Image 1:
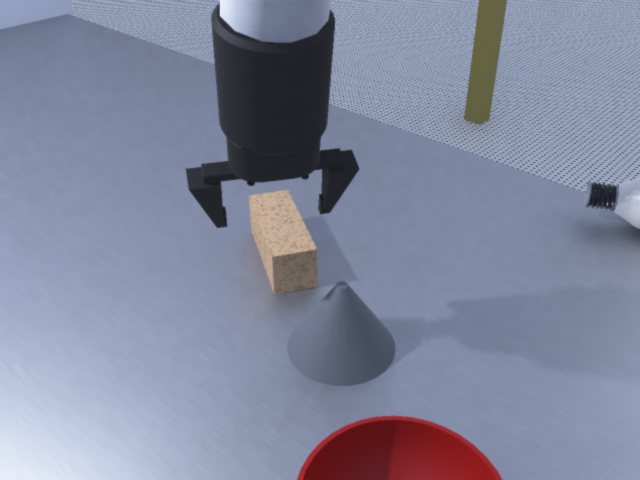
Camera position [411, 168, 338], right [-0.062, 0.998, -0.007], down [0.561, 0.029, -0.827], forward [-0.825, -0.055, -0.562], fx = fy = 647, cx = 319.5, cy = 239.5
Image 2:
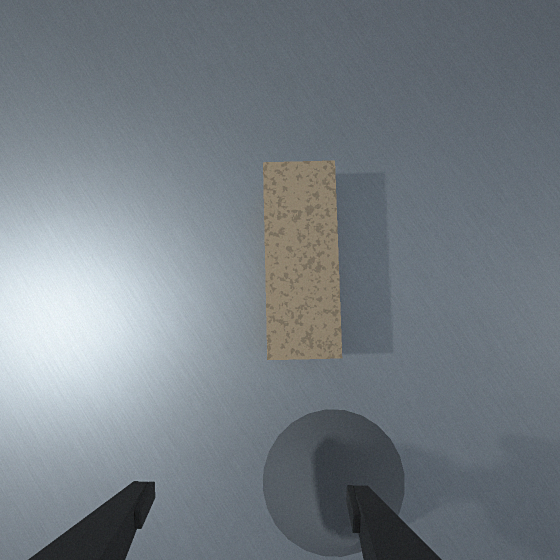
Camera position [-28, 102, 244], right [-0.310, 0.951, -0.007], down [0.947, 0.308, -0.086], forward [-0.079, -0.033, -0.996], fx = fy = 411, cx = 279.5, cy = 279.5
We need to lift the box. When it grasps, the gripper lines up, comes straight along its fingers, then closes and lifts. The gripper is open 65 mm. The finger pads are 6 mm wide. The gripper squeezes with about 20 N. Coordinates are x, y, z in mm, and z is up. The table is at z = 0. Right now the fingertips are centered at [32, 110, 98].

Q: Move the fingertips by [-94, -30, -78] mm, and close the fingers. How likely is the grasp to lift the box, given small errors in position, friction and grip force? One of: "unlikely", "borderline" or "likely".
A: unlikely
